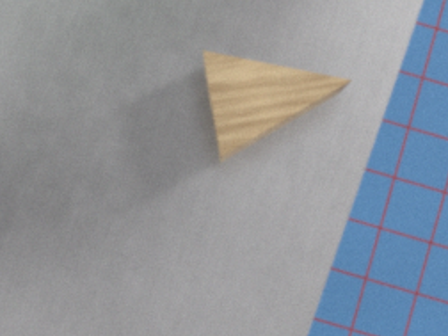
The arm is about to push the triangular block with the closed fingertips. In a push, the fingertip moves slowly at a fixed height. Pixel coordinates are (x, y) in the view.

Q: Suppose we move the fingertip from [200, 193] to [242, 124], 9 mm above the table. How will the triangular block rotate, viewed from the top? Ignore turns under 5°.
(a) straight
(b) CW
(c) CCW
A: a
